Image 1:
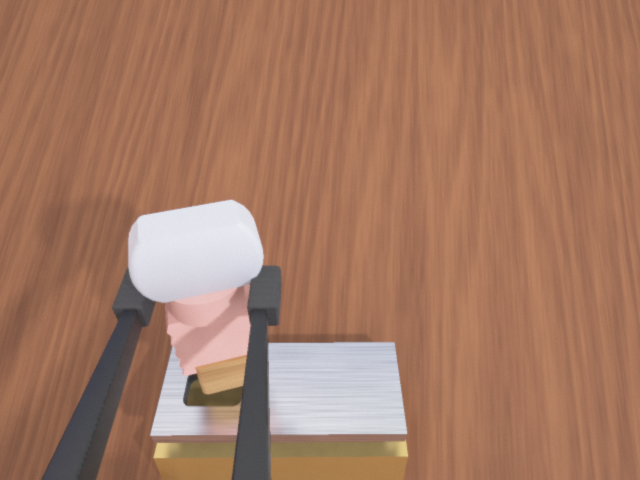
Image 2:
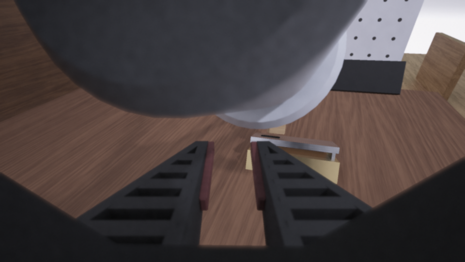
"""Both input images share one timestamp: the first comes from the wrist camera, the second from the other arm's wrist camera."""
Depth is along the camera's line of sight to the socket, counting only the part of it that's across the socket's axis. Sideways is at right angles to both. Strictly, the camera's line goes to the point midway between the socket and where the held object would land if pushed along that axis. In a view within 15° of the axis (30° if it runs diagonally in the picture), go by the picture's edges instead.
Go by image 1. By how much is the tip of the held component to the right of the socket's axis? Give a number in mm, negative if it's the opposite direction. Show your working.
Tip at (227, 375), socket at (214, 388)
Gap along the axis ≈ 4.3 mm
Pushed straight in, it lands at (229, 381)
Its miss has a component of 16.2 px to the right
Scale that way ≈ 2.83 px/mm
Offset = 16.2 / 2.83 = 5.7 mm
So: 5.7

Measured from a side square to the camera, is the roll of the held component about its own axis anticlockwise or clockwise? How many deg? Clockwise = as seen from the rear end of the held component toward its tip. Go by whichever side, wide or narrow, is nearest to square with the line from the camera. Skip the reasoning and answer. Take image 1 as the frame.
Clockwise, 4°

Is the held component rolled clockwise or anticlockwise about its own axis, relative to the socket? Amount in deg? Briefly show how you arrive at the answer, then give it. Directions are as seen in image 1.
Across its tip, its midline runs from (202, 381) to (251, 369)
Matched to the socket, that would run from (202, 375) to (252, 375)
So it's rolled about 16° anticlockwise
So: Anticlockwise, 16°

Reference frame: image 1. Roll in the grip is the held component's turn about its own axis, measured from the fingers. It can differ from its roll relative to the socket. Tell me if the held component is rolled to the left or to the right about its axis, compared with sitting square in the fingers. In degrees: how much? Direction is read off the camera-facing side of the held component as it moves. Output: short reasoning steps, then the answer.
Across its tip, its midline runs from (202, 381) to (251, 369)
Square in the fingers, that would run from (202, 375) to (252, 375)
So it's rolled about 16° to the right
So: Right, 16°
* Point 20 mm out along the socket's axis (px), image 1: (205, 357)
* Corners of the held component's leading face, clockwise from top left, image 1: (201, 368), (249, 356), (254, 382), (204, 395)
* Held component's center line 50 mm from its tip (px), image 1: (204, 284)
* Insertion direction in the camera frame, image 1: [0.00, 0.72, 0.69]
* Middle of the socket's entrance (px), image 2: (270, 136)
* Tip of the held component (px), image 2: (275, 132)
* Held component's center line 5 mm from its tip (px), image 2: (276, 128)
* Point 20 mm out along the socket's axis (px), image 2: (272, 118)
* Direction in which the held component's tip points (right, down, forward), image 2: [-0.08, 0.99, 0.14]
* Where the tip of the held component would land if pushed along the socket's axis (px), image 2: (275, 136)
